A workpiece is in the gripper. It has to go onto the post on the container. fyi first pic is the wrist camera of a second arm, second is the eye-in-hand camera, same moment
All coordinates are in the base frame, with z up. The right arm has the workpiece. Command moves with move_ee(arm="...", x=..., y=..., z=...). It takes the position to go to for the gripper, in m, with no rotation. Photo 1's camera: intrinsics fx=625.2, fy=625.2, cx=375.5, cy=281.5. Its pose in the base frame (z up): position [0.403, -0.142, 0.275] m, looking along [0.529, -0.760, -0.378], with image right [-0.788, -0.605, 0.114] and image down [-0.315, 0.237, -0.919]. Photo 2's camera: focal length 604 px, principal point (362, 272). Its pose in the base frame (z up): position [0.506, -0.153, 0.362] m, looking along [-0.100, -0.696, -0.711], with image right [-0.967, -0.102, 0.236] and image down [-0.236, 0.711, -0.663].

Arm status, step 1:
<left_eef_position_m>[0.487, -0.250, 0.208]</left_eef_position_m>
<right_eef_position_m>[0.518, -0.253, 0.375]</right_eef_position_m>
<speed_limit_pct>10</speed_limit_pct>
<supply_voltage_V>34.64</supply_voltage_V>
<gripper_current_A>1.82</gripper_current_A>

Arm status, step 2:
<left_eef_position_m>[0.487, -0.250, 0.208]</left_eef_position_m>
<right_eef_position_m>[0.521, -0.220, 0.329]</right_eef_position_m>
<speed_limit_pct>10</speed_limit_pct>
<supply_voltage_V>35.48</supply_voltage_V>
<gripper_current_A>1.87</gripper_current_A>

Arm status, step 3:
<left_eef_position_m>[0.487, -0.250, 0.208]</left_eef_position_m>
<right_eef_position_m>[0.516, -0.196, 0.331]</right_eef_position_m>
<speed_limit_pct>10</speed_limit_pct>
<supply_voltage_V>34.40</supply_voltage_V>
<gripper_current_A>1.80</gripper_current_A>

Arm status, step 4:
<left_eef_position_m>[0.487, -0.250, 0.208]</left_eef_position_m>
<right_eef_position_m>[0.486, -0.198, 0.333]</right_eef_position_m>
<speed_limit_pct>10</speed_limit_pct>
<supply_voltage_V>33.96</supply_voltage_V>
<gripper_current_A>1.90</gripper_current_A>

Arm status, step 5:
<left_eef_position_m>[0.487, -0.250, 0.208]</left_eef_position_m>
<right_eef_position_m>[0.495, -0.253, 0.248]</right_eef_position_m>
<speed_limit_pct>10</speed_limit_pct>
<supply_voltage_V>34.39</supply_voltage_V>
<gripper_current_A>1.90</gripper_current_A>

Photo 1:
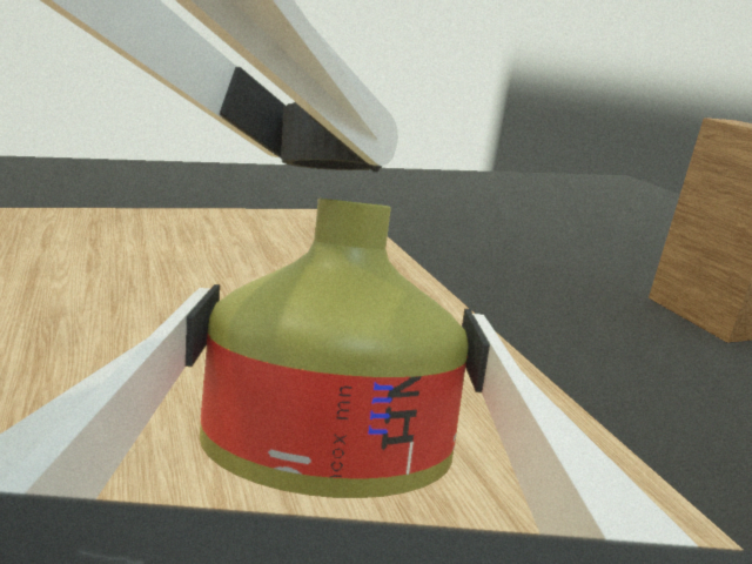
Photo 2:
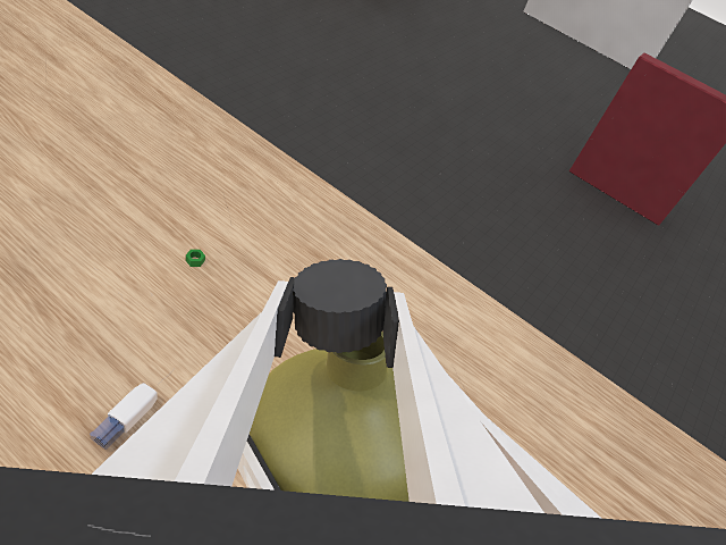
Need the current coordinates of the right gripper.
[0.495, -0.253, 0.248]

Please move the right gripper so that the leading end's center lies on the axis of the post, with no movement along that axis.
move_ee(arm="right", x=0.489, y=-0.256, z=0.248)
